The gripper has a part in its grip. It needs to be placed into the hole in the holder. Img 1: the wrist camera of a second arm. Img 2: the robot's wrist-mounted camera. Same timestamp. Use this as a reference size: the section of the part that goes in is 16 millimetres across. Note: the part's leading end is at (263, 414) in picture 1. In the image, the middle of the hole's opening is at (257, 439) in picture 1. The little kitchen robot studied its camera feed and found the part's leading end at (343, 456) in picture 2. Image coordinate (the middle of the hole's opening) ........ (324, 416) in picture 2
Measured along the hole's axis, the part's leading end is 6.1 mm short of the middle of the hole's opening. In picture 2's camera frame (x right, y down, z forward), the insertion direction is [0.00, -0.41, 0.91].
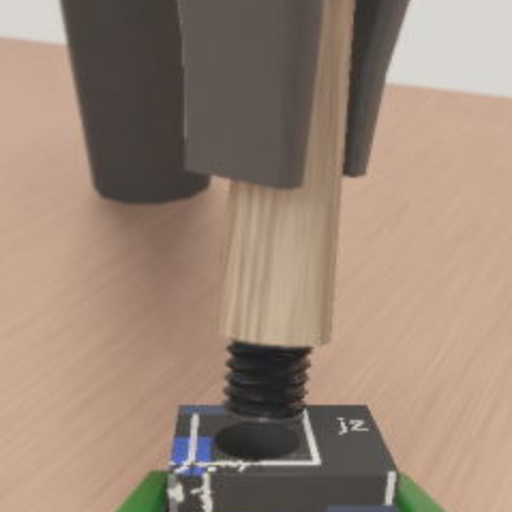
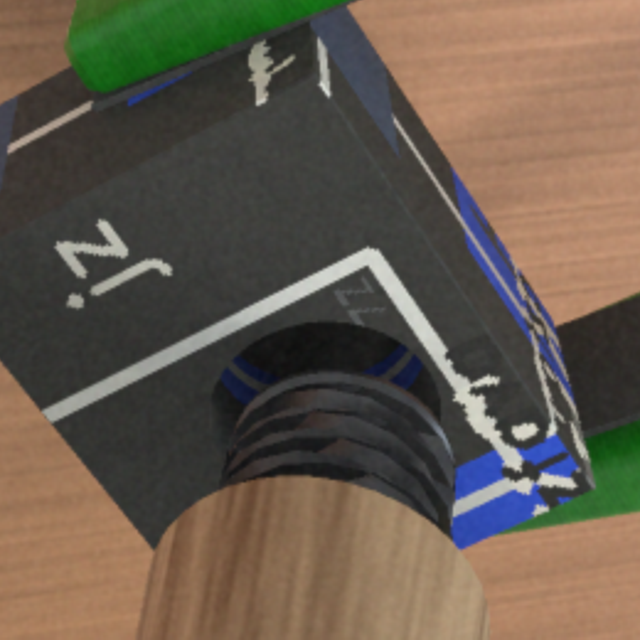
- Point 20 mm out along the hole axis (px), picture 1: (259, 338)
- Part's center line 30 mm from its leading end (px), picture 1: (280, 242)
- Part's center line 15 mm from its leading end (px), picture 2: (315, 618)
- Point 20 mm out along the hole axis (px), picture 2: (340, 626)
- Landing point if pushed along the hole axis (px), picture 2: (338, 398)
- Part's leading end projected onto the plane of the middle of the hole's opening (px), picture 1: (262, 443)
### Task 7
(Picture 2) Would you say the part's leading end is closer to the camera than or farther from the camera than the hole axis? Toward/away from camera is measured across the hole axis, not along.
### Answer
Closer
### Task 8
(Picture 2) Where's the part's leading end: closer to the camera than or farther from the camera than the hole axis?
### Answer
Closer
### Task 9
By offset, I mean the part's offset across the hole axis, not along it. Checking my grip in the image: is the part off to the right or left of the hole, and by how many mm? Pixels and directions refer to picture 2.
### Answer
Right, 1.1 mm
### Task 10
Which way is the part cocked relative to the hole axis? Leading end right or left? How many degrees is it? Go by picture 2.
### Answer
Right, 10°
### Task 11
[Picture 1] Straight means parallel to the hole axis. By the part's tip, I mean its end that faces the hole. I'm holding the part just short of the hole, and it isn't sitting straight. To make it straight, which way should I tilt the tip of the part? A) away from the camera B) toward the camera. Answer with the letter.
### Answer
A
